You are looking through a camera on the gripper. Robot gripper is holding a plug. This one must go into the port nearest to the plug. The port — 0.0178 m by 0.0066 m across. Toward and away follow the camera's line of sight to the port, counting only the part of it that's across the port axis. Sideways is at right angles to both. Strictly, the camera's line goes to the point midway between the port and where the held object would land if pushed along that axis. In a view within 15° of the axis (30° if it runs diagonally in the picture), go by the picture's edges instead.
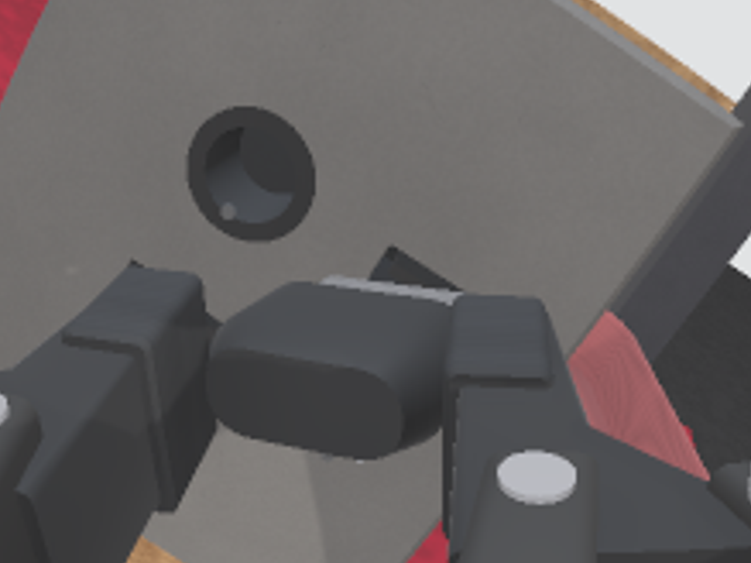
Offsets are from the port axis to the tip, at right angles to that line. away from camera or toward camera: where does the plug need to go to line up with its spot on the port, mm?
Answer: away from camera, 1.6 mm
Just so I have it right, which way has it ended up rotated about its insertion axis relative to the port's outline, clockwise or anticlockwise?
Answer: Anticlockwise
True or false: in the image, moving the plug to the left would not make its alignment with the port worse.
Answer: False
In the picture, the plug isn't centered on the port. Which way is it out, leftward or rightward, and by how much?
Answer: Leftward, 4.1 mm
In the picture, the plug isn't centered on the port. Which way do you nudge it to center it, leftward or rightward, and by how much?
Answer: Rightward, 4.1 mm
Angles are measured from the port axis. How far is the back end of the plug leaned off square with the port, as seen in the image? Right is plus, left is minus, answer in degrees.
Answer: -9°
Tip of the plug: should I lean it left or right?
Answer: Left.
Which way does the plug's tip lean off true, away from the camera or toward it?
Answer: Away
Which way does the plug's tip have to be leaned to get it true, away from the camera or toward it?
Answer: Toward
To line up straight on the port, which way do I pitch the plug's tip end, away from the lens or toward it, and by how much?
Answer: Toward the lens, 3°
